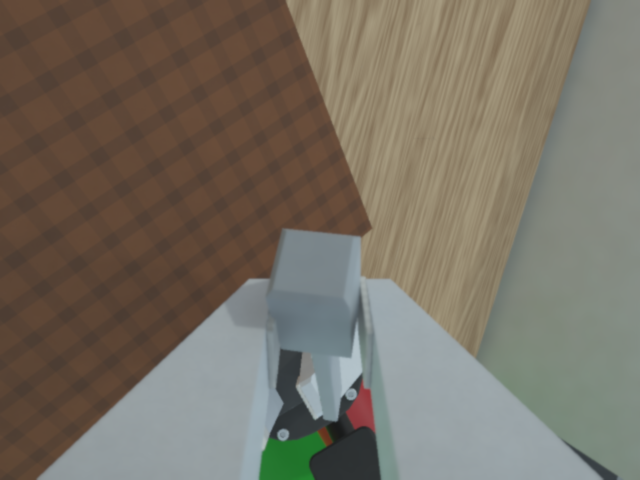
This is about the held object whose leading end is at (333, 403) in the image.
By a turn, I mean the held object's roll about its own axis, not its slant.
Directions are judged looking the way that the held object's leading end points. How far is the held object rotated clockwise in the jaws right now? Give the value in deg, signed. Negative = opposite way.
9.6

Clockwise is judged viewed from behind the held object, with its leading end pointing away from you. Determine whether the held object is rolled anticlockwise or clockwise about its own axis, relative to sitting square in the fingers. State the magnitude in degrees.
clockwise, 9.6°

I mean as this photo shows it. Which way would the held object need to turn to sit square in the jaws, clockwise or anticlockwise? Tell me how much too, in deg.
anticlockwise, 9.6°
